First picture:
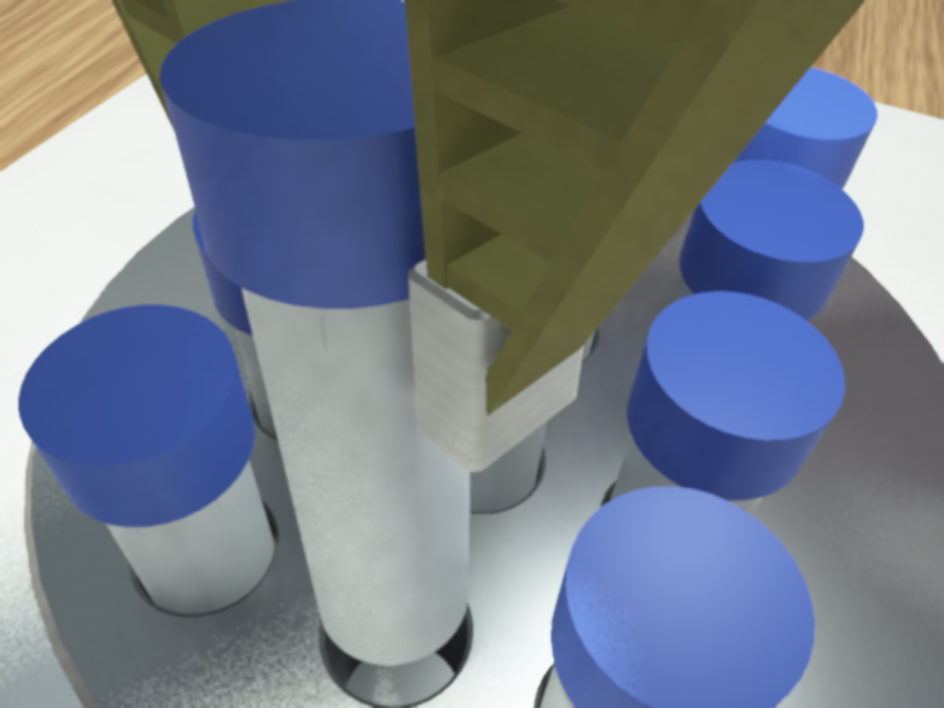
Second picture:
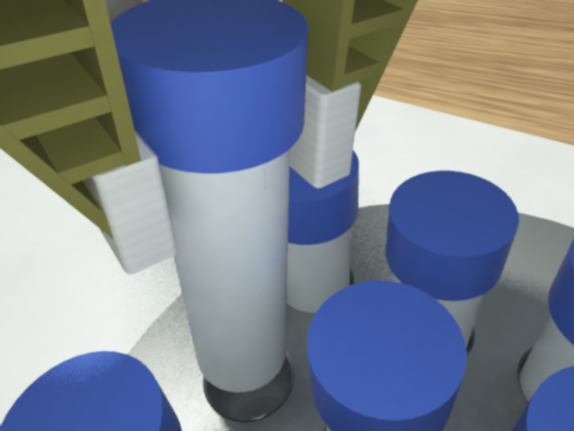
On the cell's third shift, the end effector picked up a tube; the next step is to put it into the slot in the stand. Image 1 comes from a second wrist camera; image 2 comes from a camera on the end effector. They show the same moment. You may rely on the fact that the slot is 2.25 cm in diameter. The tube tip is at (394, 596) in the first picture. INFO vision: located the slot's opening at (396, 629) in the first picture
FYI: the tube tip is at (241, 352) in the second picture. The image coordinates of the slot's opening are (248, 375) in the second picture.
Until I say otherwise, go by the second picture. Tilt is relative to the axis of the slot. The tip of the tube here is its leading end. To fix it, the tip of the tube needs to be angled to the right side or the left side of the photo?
It needs to be angled to the right side.
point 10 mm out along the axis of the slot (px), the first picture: (394, 602)
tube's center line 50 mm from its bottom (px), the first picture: (366, 342)
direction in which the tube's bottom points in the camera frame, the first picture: [-0.01, 0.73, 0.69]
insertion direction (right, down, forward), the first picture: [-0.04, 0.66, 0.75]
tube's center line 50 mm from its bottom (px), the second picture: (226, 196)
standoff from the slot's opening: 12.0 mm
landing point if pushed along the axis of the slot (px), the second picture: (248, 375)
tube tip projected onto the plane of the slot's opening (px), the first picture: (396, 629)
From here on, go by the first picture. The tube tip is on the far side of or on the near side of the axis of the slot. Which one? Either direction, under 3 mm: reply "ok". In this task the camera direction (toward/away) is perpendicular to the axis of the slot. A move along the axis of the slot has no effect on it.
ok
